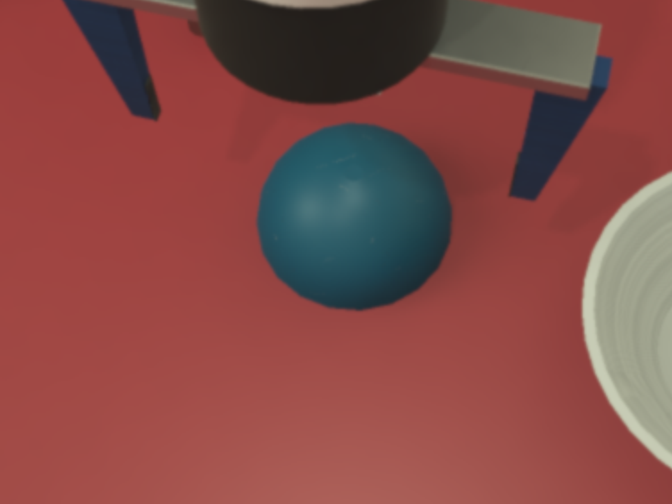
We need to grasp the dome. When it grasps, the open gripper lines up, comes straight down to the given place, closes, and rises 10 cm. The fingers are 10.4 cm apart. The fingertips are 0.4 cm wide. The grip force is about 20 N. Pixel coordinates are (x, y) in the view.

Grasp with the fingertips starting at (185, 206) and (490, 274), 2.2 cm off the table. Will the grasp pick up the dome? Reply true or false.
false
